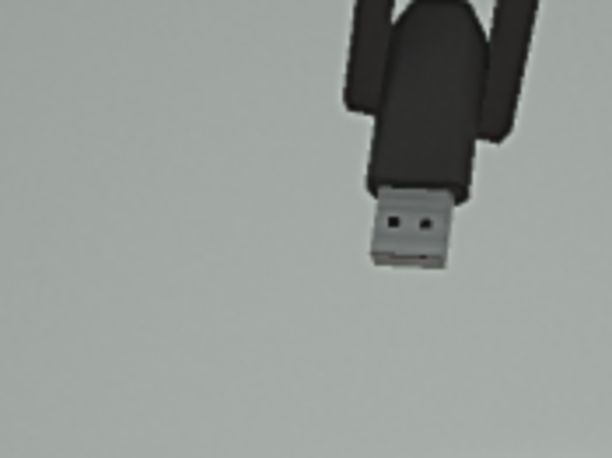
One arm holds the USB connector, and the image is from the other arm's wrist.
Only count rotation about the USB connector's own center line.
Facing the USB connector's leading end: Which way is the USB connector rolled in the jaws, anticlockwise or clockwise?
anticlockwise
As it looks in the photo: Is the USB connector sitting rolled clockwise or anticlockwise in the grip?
anticlockwise
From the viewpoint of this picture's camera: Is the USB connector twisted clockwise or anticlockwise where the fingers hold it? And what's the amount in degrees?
19° anticlockwise
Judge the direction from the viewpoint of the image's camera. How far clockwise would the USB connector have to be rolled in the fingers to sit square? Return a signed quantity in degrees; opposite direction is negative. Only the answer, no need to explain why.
19
